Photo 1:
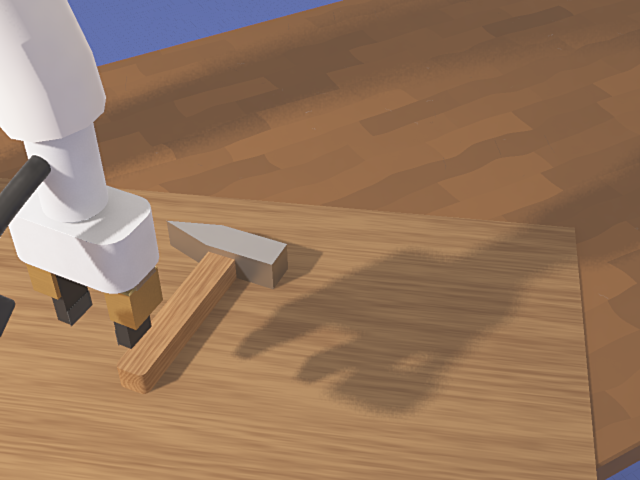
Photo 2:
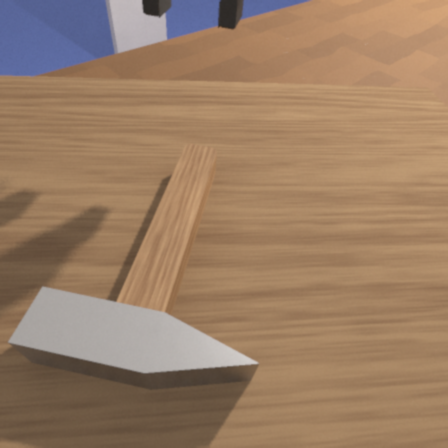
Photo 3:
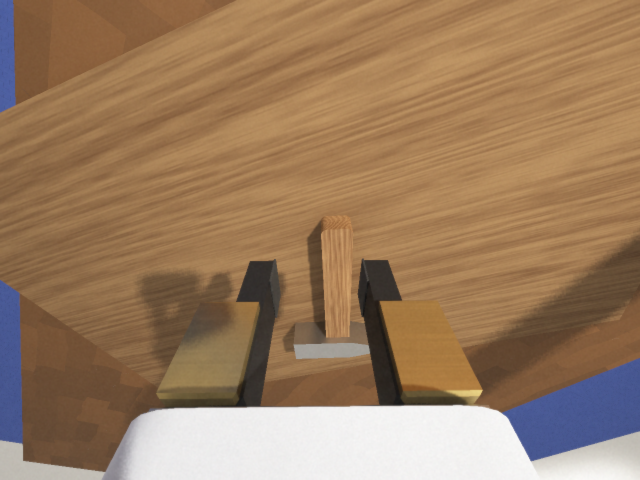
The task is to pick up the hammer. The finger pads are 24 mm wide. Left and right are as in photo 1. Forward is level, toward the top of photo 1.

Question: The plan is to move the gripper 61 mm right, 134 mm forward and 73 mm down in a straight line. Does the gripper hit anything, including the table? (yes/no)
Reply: no
